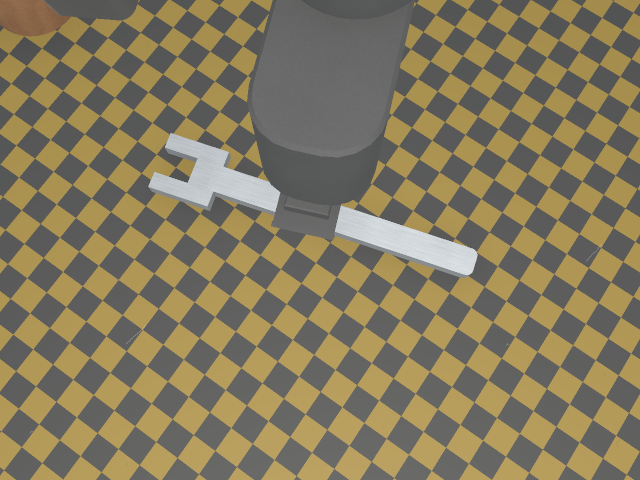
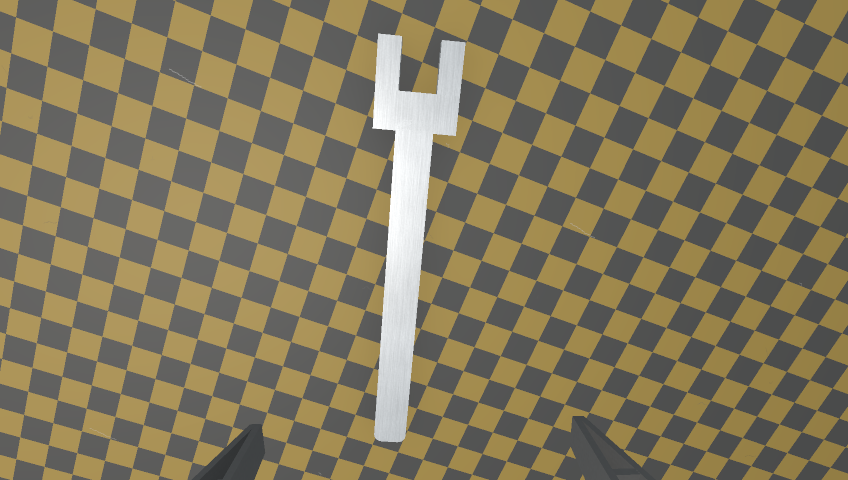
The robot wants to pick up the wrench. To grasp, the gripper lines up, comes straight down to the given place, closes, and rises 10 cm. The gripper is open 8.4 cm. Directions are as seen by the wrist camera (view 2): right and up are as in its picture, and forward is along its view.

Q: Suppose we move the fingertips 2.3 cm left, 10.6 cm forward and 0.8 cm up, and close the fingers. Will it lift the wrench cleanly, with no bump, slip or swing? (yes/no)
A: no

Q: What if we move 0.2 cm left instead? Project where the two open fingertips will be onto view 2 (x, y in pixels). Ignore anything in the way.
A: (256, 438) and (564, 430)
